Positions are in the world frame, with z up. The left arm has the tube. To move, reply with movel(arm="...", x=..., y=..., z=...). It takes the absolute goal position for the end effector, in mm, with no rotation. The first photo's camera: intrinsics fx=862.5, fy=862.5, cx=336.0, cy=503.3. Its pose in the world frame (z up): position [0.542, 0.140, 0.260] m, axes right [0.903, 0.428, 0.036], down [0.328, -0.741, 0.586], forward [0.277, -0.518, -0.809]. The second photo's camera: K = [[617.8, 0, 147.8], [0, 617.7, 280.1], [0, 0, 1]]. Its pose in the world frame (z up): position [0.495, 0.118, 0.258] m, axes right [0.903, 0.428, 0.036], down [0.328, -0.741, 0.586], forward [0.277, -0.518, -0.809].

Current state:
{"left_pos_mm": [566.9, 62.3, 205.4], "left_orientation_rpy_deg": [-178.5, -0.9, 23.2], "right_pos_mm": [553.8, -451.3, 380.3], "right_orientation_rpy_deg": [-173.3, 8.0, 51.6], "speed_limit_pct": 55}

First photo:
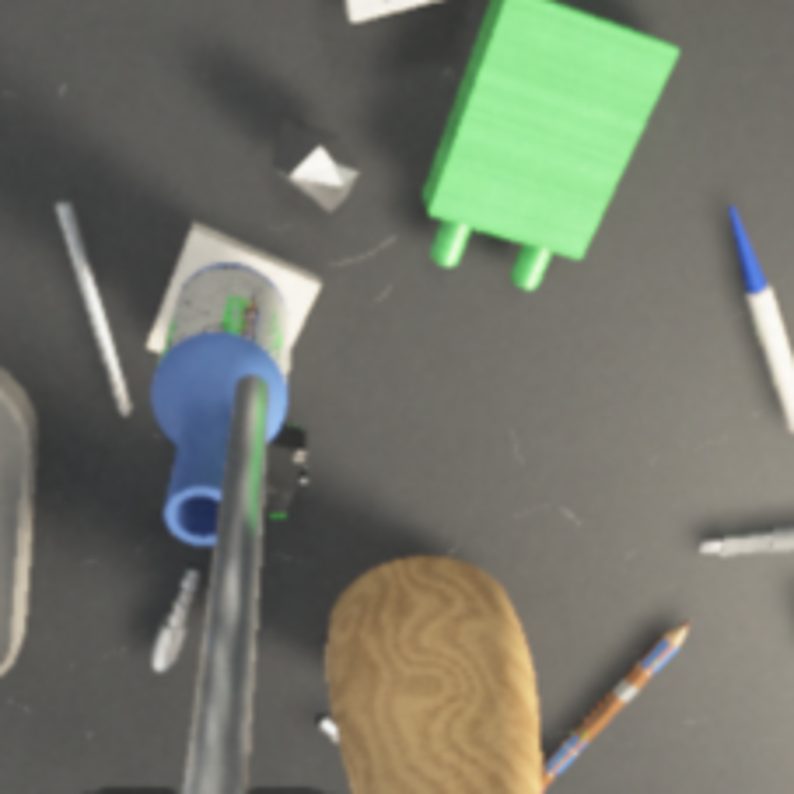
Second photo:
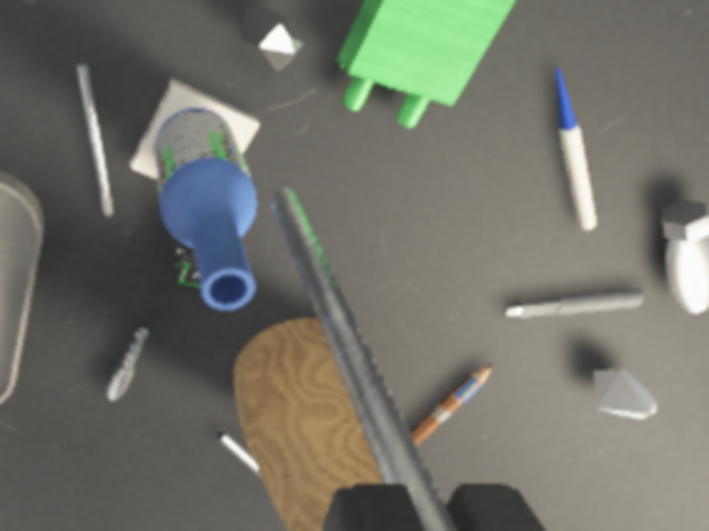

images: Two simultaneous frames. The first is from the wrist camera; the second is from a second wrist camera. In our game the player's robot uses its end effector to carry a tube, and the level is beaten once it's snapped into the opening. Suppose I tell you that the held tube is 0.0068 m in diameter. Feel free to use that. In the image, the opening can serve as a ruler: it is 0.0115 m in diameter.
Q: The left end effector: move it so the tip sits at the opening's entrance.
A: movel(arm="left", x=568.7, y=29.4, z=205.0)

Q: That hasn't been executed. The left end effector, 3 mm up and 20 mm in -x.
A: movel(arm="left", x=546.9, y=62.3, z=208.4)

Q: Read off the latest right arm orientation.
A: [-173.3, 8.0, 51.6]
